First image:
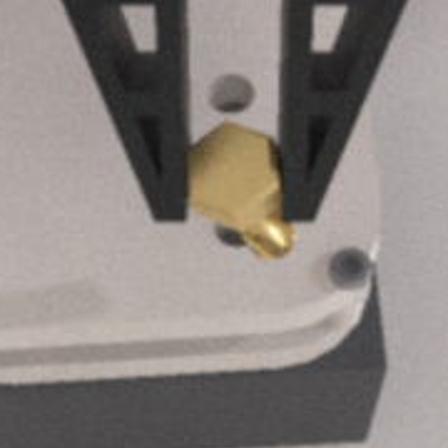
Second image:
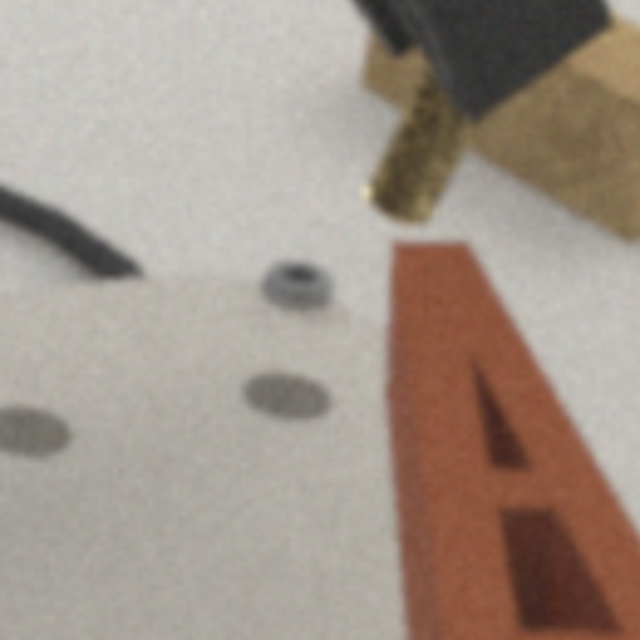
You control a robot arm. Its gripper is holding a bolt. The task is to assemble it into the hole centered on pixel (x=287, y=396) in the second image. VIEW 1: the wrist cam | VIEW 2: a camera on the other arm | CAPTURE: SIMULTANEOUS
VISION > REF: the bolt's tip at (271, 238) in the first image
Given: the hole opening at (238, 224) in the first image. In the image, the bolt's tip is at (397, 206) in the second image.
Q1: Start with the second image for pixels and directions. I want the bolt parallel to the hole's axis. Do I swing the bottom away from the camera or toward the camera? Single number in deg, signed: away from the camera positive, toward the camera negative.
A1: -2
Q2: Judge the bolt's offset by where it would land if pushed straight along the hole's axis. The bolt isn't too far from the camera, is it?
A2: Yes, it is.
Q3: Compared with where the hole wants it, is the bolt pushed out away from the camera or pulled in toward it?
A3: Pushed out
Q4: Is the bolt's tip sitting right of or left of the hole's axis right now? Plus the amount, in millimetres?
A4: 6.1 mm right
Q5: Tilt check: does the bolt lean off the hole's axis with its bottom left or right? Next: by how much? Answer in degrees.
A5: 15 deg left
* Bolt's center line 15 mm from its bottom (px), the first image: (248, 200)
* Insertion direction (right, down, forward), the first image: [0.05, 0.41, 0.91]
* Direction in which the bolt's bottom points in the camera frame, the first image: [0.21, 0.21, 0.96]
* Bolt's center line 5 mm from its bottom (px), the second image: (422, 156)
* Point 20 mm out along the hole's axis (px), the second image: (323, 172)
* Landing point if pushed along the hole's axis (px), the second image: (371, 355)
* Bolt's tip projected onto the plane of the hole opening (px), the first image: (272, 285)
